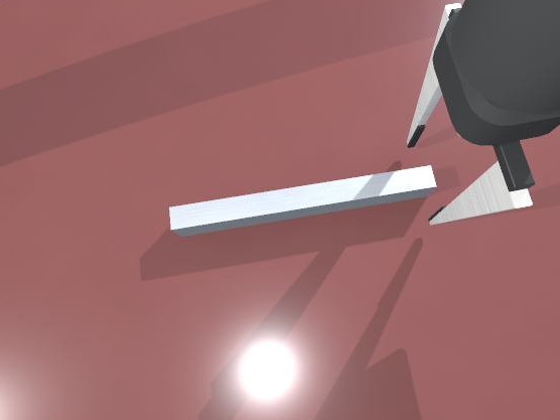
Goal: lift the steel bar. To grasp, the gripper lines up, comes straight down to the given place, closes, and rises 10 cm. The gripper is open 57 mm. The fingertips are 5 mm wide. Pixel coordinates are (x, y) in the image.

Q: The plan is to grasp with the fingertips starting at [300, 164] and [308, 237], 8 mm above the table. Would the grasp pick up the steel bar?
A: Yes.
